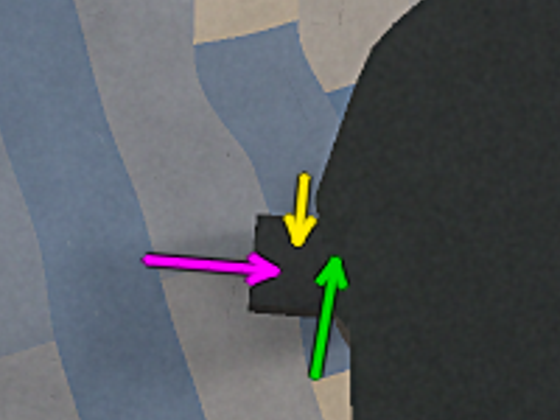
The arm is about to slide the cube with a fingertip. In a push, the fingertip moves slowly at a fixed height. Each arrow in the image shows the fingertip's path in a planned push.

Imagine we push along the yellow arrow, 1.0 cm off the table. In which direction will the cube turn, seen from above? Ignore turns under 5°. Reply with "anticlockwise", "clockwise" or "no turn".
no turn
